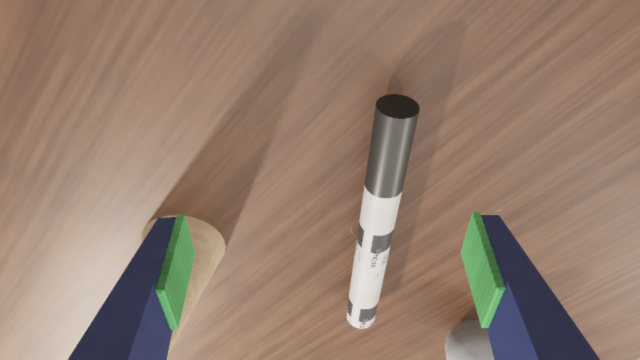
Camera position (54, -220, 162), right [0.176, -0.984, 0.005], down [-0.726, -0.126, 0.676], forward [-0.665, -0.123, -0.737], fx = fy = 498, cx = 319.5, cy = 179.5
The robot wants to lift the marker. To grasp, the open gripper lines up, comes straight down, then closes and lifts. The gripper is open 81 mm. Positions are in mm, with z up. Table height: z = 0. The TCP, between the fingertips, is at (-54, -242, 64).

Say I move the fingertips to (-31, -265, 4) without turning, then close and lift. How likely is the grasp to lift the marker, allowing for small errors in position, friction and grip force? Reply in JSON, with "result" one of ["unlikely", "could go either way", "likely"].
{"result": "unlikely"}

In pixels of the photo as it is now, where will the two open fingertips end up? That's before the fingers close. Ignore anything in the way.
(288, 71) and (514, 70)

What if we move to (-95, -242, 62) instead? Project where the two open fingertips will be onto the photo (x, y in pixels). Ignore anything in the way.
(191, 305) and (421, 303)

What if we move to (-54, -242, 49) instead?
(199, 196) and (454, 194)

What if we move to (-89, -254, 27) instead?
(237, 224) and (441, 222)

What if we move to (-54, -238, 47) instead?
(185, 191) and (440, 189)

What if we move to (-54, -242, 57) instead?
(194, 216) and (460, 214)

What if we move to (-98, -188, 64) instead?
(26, 300) and (265, 298)

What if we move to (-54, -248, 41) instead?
(221, 182) and (466, 180)
